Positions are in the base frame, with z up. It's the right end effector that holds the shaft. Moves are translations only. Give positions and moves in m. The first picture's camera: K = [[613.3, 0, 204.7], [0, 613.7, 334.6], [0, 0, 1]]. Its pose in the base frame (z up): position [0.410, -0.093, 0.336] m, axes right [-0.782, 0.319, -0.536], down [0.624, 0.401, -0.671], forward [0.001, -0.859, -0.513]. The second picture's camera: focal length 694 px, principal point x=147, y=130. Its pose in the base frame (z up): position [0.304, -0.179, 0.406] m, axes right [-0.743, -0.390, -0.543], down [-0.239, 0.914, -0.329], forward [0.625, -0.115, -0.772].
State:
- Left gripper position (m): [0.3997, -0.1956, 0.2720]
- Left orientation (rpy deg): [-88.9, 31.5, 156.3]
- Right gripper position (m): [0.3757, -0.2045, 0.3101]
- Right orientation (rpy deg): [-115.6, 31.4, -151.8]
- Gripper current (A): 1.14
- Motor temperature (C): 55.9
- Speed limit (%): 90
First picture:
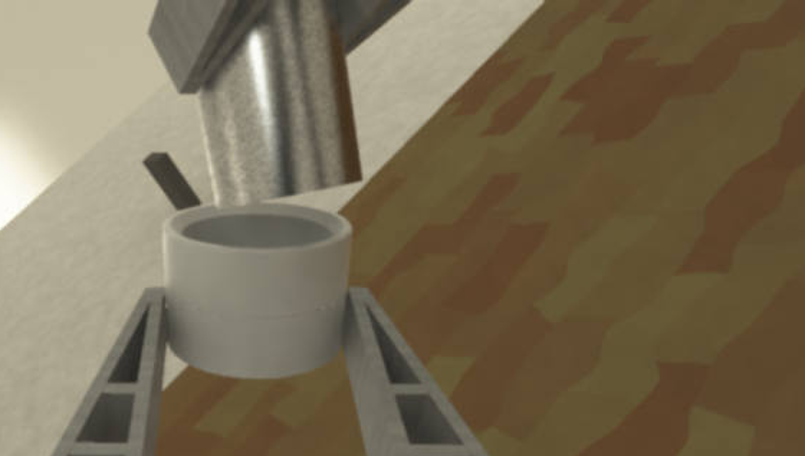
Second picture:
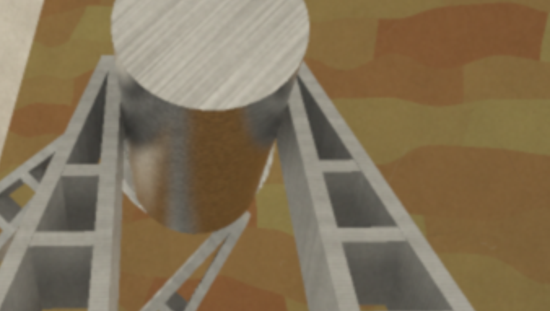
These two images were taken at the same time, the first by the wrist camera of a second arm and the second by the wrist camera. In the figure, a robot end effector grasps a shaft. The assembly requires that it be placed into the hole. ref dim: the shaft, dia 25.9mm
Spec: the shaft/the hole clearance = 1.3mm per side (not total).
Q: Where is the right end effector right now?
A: [0.3757, -0.2045, 0.3101]
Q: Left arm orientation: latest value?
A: [-88.9, 31.5, 156.3]
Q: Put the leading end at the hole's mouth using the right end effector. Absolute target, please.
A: [0.3819, -0.2108, 0.3069]
